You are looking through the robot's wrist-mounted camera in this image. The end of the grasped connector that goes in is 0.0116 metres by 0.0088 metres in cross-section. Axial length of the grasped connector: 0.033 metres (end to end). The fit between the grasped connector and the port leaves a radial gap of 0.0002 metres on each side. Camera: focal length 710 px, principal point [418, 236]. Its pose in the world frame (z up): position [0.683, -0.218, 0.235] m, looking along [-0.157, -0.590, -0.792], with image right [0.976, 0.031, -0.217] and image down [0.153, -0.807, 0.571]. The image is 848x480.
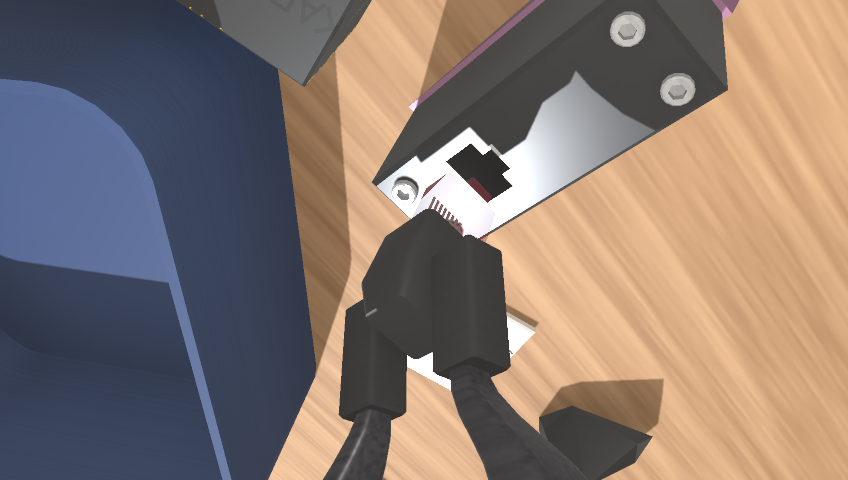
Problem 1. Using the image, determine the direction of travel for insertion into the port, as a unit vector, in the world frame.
[0.07, 0.07, -1.00]

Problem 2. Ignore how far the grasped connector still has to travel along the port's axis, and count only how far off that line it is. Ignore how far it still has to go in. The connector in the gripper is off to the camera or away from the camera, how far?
To the camera, 1.3 mm.

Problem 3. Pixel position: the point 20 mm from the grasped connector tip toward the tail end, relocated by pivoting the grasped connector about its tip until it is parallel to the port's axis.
[431, 272]

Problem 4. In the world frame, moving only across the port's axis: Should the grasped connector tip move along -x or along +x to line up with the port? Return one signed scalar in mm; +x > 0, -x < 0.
0.9

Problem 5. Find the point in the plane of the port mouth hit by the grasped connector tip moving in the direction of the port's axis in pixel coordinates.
[475, 166]

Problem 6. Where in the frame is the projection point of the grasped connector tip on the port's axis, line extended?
[465, 208]

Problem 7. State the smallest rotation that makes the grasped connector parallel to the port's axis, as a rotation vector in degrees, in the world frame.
[0, 0, 0]

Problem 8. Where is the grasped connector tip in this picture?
[461, 200]

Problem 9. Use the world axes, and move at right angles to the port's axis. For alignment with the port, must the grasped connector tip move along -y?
yes

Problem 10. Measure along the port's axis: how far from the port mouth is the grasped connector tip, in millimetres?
11.4 mm

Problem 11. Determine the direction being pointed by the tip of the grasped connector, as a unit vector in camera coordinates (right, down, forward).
[0.28, -0.62, 0.73]

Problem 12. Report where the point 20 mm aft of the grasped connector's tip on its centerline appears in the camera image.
[431, 272]

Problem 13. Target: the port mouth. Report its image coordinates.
[479, 173]
